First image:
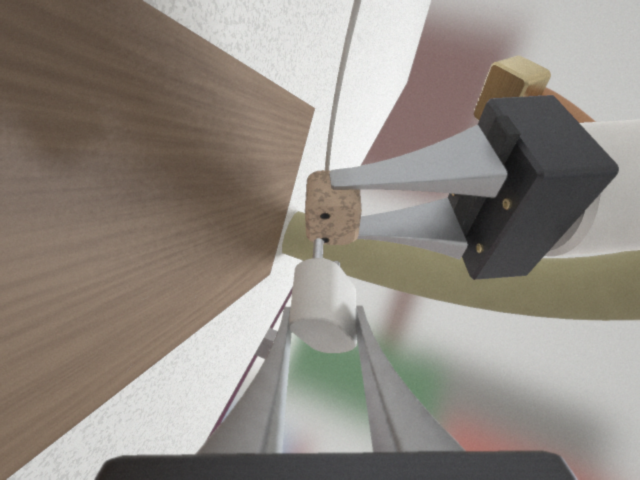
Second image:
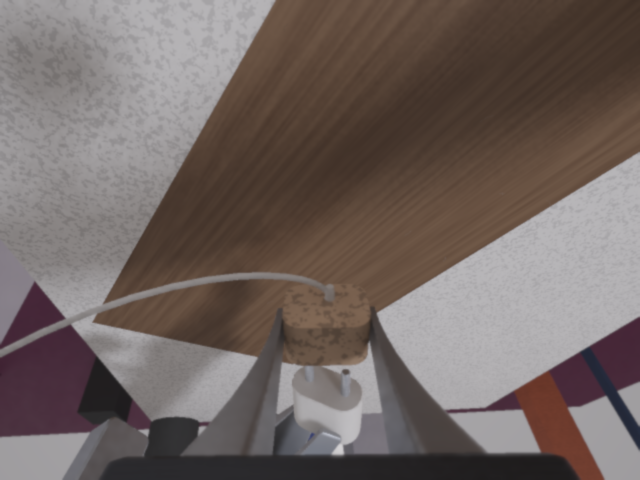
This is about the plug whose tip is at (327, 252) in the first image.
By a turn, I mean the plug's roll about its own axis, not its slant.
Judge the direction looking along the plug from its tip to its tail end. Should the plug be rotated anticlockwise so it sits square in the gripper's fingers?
yes
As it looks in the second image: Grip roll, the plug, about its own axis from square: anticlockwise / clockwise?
clockwise
